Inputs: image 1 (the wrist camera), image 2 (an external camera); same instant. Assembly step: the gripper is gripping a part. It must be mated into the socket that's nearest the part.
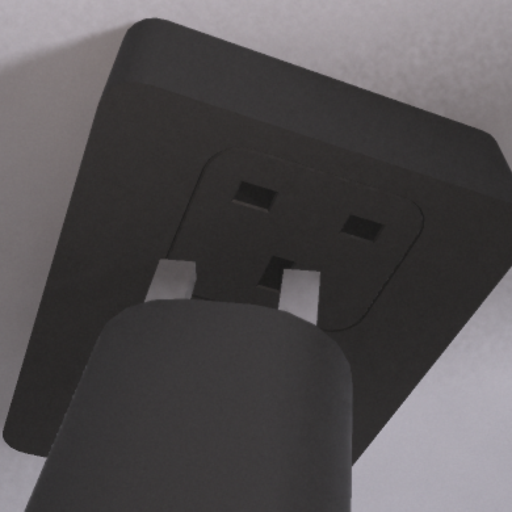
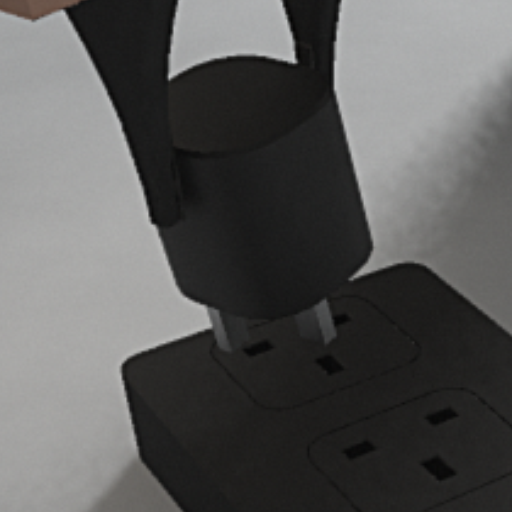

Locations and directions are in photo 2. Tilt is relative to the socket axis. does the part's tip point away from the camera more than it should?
yes
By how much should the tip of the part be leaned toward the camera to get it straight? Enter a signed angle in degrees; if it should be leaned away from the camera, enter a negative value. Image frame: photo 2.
3°
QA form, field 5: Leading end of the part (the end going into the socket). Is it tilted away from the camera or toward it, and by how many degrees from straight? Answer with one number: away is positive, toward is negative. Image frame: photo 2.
3°
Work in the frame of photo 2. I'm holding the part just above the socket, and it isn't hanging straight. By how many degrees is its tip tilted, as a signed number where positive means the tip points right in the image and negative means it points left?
7°
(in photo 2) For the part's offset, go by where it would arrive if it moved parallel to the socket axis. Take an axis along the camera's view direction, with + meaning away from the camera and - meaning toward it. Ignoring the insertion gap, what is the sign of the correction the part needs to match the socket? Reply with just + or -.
+
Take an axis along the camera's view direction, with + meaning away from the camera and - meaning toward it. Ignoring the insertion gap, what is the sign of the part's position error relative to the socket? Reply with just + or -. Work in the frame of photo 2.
-
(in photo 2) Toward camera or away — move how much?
9 mm away from the camera.
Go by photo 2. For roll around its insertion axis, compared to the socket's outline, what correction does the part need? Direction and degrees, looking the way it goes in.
Clockwise 21°
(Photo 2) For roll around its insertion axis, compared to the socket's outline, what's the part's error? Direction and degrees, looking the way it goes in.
Counterclockwise 21°
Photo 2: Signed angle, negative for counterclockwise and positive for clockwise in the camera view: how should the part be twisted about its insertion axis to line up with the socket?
21°
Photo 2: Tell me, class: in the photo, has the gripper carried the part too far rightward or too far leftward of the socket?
It has carried it too far leftward.
